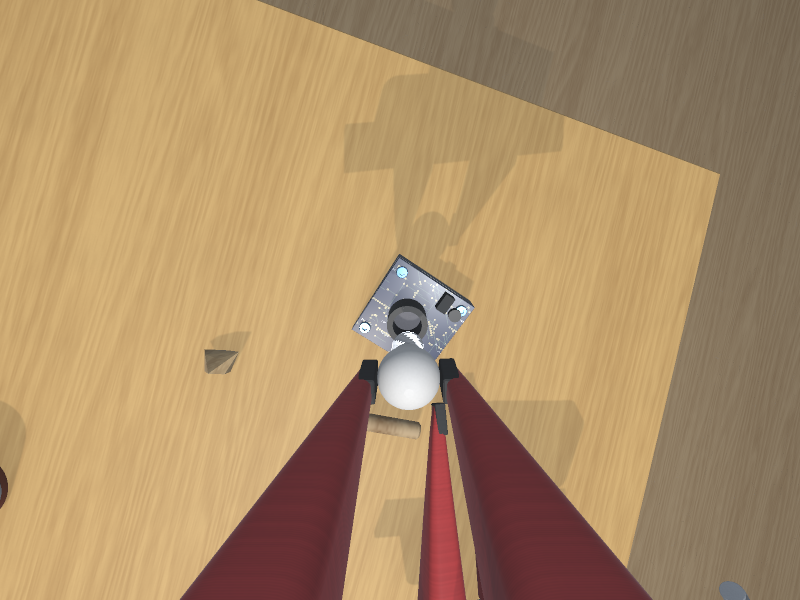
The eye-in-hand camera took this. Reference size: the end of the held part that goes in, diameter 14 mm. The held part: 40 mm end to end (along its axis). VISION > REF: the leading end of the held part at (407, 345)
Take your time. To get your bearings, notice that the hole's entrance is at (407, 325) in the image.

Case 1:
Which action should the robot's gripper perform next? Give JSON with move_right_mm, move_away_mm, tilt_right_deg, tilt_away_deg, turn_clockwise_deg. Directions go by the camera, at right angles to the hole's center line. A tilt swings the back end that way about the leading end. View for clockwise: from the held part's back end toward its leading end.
{"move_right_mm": -0.1, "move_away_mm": -0.1, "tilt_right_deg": 0, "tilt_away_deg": 0, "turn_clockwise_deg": 0}
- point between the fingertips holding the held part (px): (408, 369)
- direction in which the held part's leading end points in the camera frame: [0.01, -0.26, 0.96]
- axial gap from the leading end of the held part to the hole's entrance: 26 mm
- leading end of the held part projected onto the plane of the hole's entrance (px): (407, 325)
